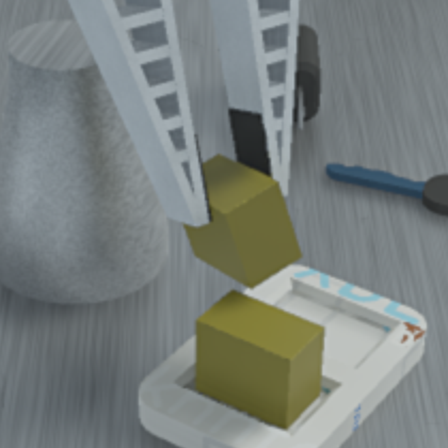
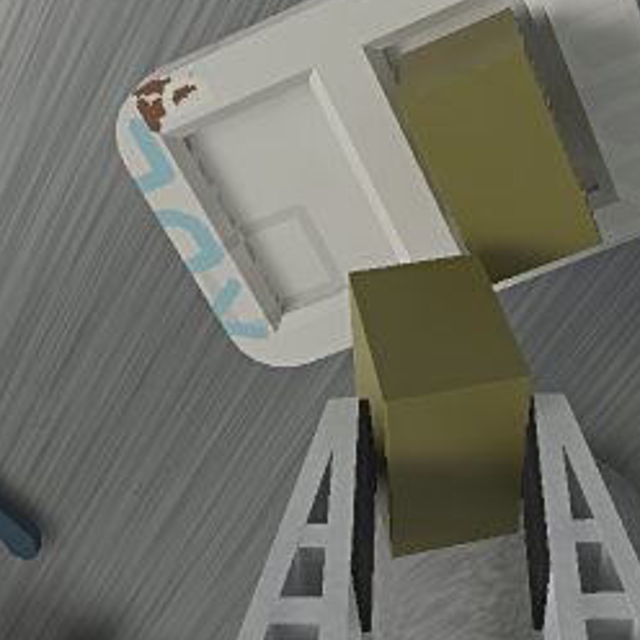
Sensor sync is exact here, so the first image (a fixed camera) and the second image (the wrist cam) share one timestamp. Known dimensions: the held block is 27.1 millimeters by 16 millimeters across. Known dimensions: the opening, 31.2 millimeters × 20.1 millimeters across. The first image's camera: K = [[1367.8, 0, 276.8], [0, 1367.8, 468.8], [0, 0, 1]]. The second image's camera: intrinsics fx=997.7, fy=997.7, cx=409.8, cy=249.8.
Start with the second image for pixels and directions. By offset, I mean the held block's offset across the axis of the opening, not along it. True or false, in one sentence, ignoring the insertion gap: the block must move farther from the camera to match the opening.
False, it must not move farther from the camera.
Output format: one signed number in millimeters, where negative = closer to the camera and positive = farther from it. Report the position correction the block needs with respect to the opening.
-7
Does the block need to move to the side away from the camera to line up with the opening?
No
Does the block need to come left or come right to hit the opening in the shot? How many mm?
Left, 19 mm
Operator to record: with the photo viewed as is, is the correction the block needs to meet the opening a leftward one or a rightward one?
Leftward
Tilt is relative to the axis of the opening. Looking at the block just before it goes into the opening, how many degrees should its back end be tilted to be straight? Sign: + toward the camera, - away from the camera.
+10°
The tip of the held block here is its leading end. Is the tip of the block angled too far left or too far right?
Too far left
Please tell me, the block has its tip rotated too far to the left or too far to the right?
Too far to the left.
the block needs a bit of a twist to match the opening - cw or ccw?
ccw
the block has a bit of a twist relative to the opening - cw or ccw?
cw
